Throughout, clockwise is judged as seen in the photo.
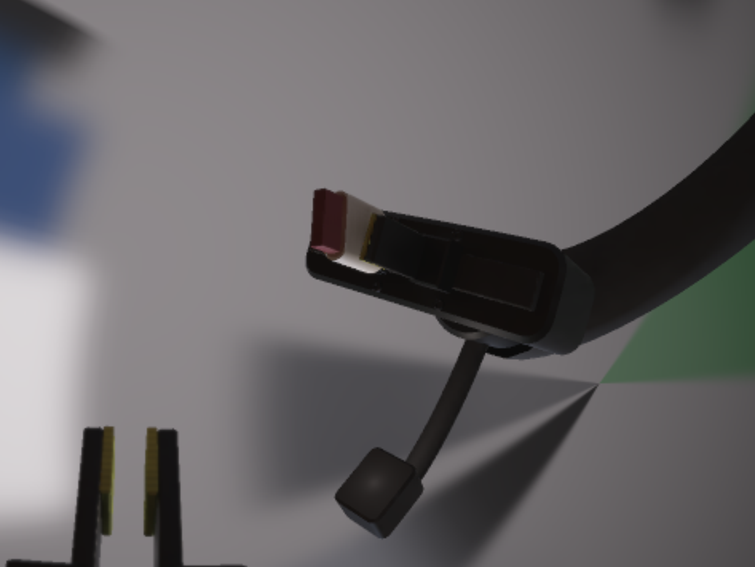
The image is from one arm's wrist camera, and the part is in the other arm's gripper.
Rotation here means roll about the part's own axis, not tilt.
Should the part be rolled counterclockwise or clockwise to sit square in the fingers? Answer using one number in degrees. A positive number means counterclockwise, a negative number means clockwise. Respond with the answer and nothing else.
-15.7

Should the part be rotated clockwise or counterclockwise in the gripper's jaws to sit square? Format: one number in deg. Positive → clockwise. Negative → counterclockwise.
15.7
